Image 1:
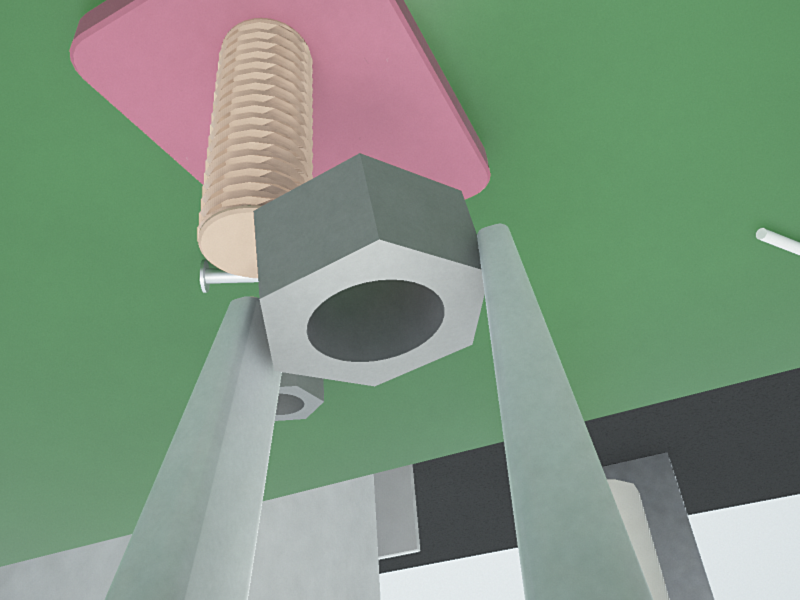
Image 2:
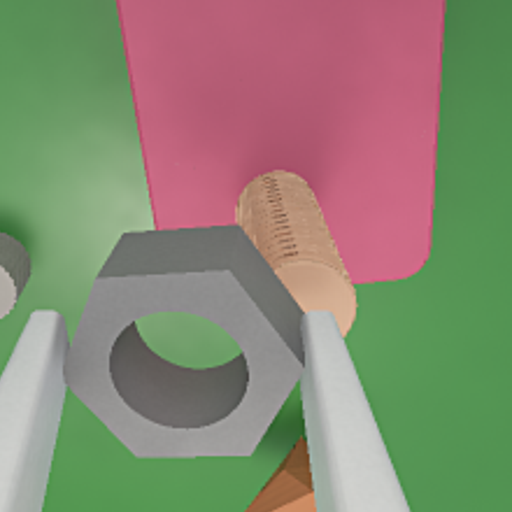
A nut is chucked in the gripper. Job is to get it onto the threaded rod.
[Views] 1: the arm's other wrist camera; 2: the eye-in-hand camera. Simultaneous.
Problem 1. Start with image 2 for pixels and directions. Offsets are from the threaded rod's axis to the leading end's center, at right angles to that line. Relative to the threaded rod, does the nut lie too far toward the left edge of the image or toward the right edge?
It lies too far toward the left edge.
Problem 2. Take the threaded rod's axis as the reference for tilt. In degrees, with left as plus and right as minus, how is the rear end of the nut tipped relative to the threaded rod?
+6.8°
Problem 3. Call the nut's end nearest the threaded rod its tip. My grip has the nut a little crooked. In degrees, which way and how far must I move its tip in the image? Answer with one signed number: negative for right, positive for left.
6.8°
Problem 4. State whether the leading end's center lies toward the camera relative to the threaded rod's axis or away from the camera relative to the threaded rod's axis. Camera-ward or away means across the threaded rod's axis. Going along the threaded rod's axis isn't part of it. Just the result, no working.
toward
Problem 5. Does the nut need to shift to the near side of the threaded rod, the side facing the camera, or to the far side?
far
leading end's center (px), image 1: [359, 240]
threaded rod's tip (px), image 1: [255, 247]
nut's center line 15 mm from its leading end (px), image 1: [374, 313]
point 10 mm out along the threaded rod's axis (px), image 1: [252, 295]
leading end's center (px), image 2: [194, 317]
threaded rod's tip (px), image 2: [302, 312]
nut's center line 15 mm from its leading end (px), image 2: [180, 365]
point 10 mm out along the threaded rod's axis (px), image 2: [309, 341]
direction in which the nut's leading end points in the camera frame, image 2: [0.12, -0.52, 0.84]
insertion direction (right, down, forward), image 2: [0.00, -0.52, 0.85]
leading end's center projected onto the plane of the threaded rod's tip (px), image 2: [194, 306]
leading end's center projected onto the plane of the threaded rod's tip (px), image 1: [358, 221]
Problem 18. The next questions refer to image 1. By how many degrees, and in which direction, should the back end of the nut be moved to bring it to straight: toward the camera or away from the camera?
3.6°, away from the camera
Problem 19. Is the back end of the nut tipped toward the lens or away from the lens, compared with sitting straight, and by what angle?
Toward the lens, 3.6°
